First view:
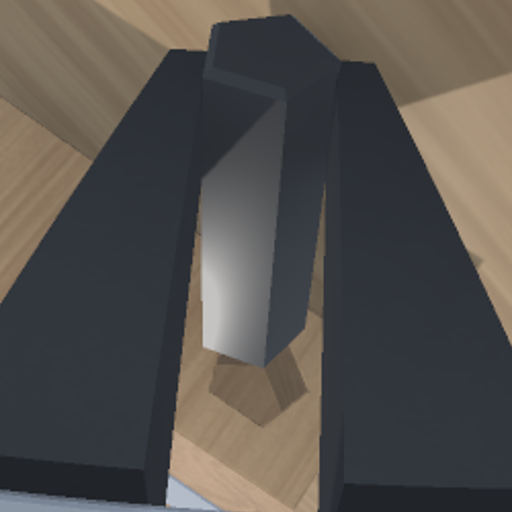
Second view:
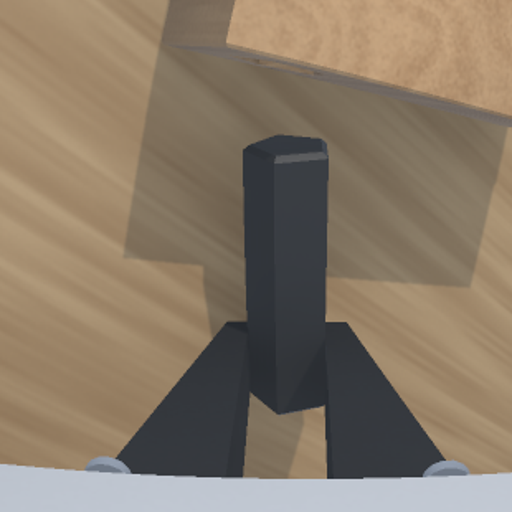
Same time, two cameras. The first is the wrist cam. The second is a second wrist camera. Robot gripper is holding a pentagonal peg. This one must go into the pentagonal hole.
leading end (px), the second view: (289, 144)
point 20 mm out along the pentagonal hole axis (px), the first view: (297, 323)
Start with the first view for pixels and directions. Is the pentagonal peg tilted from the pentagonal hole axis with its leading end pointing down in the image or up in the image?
down
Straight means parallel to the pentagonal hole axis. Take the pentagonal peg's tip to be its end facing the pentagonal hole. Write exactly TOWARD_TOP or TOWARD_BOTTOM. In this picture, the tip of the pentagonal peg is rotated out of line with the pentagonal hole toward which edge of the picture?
TOWARD_BOTTOM
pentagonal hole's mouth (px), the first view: (258, 374)
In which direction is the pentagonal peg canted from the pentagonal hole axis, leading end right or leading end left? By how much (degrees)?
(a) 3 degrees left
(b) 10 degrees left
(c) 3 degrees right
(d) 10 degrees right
d
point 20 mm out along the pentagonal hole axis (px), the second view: (250, 204)
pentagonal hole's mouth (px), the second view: (279, 66)
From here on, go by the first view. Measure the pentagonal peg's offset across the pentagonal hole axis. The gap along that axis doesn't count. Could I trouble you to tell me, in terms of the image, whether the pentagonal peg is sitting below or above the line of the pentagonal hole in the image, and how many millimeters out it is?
Above, 3 mm
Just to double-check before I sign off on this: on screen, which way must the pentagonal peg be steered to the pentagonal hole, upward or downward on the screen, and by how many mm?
Downward, 3 mm
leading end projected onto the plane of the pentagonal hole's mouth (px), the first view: (233, 354)
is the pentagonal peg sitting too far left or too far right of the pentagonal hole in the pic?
too far left
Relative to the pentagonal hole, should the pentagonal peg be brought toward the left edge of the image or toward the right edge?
It should be brought toward the right edge.
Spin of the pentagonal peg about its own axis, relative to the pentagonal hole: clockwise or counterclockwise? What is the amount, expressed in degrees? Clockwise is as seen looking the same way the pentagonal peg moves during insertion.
8 degrees counterclockwise
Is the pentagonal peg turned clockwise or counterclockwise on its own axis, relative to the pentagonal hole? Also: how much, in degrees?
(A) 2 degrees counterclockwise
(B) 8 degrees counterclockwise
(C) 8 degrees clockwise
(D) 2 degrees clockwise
B
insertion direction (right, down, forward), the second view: [0.21, -0.97, -0.09]
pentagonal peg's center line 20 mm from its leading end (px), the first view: (256, 219)
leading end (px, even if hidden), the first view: (249, 327)
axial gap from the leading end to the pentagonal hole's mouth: 11 mm
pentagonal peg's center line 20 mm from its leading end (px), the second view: (289, 270)
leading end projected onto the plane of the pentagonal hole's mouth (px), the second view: (304, 72)
